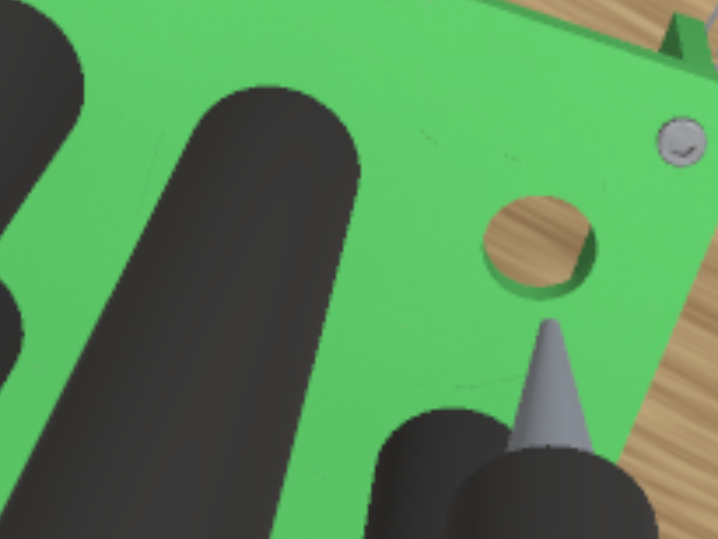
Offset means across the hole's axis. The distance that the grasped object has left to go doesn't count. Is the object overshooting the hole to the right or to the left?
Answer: right

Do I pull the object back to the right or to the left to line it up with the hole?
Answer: left

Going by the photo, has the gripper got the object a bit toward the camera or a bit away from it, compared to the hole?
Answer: A bit away from the camera, 2.9 mm.

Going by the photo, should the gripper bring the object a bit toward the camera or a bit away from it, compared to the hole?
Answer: A bit toward the camera, 2.9 mm.

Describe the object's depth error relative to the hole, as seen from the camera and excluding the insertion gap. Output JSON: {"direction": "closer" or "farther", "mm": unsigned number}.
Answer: {"direction": "farther", "mm": 2.9}
